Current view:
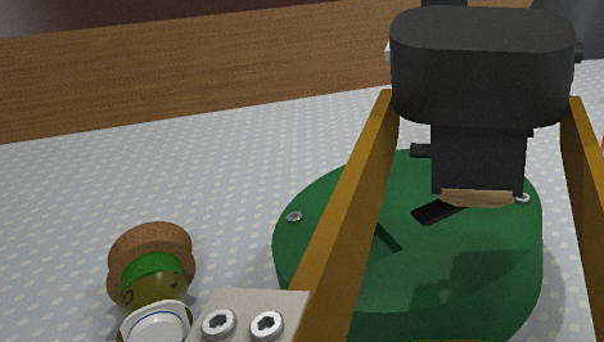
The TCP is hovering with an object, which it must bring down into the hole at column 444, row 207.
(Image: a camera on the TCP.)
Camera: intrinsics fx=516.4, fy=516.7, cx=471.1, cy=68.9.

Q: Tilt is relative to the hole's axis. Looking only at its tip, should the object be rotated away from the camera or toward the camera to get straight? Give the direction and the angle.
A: Toward the camera, 7°

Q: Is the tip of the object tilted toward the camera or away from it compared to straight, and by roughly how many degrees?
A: Away from the camera, 7°

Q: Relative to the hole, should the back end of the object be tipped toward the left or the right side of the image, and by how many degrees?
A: Toward the left side, 4 degrees

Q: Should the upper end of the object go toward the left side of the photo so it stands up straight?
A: Yes

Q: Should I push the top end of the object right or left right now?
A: Left

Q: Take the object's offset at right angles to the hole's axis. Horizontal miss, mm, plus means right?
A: 13 mm

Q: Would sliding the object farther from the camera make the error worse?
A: No

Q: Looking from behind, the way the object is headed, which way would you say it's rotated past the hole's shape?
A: Clockwise.

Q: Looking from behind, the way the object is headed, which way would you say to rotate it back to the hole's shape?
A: Counterclockwise.

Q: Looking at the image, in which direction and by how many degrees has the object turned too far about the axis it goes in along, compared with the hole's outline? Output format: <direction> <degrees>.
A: clockwise 38
